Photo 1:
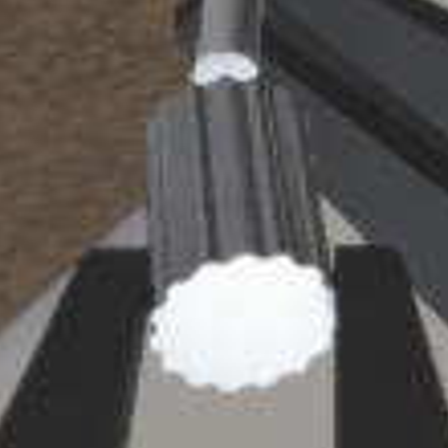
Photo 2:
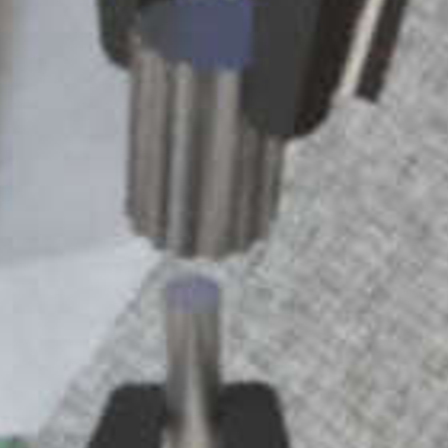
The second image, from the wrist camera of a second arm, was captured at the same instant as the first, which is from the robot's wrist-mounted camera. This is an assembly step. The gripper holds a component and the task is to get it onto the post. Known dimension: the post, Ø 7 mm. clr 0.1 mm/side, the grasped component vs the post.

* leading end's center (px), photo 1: [226, 137]
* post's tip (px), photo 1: [225, 76]
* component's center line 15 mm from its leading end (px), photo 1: [238, 251]
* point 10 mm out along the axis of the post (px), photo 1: [219, 141]
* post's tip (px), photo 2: [191, 292]
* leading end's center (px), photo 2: [201, 210]
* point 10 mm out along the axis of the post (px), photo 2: [189, 216]
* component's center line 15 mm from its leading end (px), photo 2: [209, 97]
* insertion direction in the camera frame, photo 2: [-0.01, 0.95, 0.32]
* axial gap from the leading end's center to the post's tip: 10.5 mm
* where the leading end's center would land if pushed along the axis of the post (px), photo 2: [203, 291]
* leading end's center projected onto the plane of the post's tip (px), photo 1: [232, 69]
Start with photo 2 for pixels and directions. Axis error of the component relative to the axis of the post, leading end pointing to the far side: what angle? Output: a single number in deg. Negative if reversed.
+7
